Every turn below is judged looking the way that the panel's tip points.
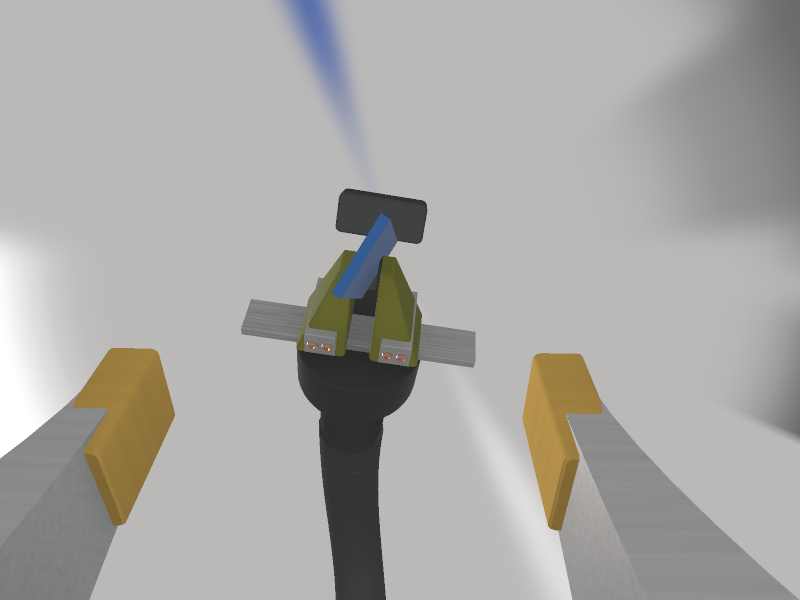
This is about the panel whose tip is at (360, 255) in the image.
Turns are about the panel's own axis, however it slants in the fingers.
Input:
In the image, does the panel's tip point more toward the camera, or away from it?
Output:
toward

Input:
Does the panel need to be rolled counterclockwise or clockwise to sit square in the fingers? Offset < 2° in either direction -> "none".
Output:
clockwise

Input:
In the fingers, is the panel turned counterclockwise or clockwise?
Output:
counterclockwise
